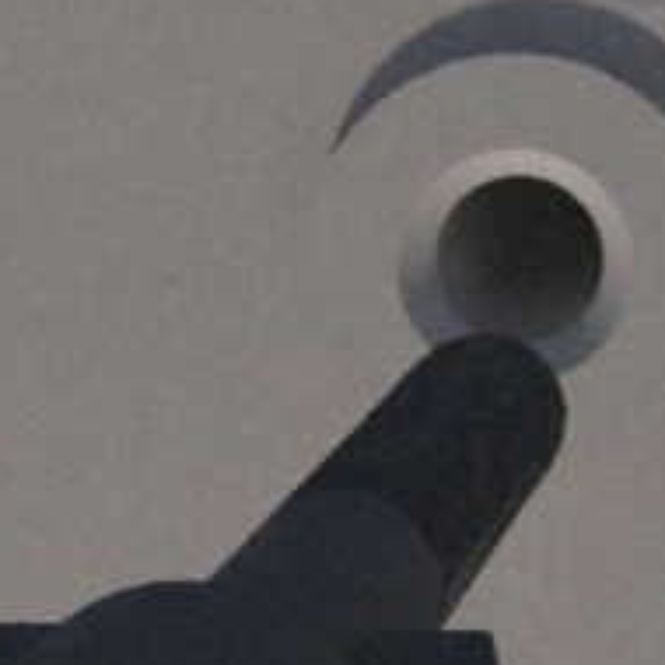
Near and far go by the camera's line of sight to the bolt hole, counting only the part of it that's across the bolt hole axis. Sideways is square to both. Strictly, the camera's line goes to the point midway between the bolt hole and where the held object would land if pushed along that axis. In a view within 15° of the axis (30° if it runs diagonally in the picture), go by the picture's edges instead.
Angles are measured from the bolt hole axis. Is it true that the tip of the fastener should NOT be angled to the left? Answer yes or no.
no
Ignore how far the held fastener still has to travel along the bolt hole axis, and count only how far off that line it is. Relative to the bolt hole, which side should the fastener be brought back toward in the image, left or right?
Left
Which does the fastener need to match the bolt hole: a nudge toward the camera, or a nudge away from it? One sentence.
It needs a nudge toward the camera.
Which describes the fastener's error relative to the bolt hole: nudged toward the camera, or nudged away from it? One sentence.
It's nudged away from the camera.
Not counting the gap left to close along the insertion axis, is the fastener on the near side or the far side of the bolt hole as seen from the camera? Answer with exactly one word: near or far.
far
